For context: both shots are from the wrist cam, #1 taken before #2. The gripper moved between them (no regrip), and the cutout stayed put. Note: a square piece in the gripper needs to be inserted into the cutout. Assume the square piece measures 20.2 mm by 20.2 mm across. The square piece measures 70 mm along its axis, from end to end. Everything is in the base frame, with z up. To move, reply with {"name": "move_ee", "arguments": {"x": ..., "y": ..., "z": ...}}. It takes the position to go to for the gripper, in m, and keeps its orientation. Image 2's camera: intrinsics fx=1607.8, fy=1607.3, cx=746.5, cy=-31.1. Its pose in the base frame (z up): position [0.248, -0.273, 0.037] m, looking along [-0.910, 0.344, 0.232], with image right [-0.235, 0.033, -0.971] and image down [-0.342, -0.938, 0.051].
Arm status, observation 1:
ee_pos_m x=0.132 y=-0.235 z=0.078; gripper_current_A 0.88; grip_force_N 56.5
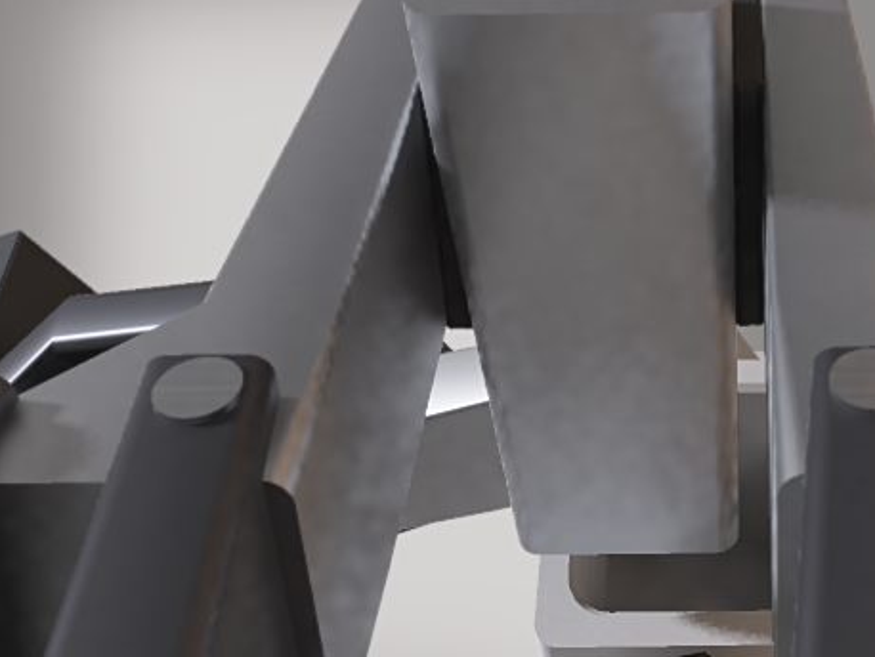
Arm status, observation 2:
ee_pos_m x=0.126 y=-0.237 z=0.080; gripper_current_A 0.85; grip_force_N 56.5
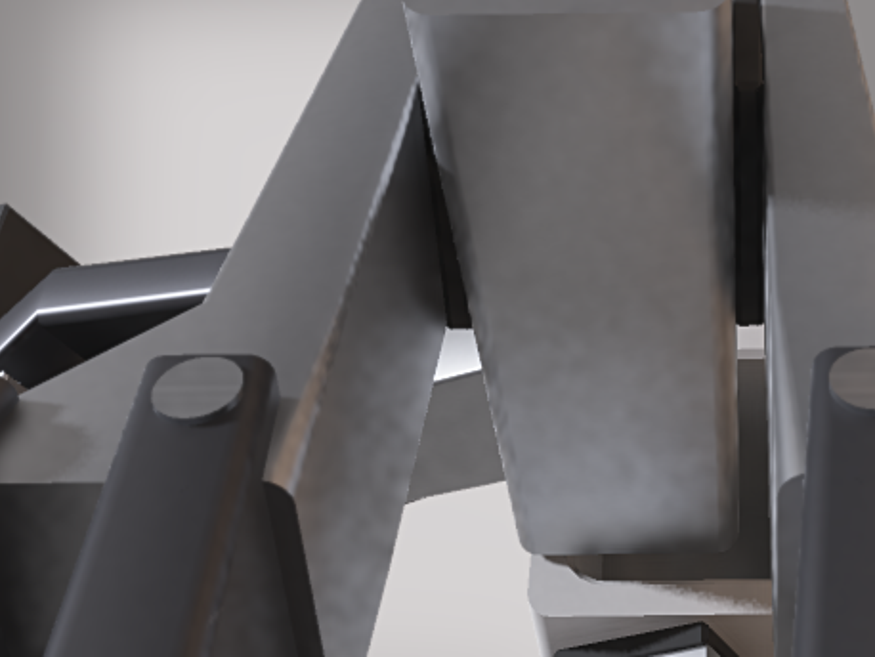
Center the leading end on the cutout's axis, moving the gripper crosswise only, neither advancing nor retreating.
{"name": "move_ee", "arguments": {"x": 0.125, "y": -0.237, "z": 0.074}}
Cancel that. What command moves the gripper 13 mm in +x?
{"name": "move_ee", "arguments": {"x": 0.139, "y": -0.237, "z": 0.080}}
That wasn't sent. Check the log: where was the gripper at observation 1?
x=0.132 y=-0.235 z=0.078
